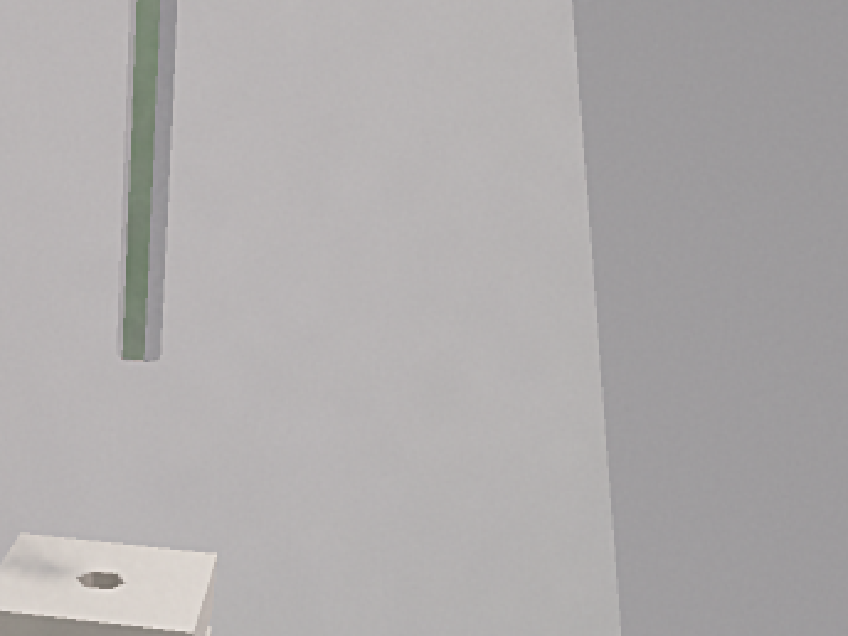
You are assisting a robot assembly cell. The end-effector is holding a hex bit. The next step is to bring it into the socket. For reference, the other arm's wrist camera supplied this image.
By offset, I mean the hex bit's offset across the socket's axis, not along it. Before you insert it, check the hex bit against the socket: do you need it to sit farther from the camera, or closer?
Farther

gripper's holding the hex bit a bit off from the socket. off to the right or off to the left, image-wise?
to the right

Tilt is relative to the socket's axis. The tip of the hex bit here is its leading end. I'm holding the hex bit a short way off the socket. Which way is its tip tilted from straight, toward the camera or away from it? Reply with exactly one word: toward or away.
toward

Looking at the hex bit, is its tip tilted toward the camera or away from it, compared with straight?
toward

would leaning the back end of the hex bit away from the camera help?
no
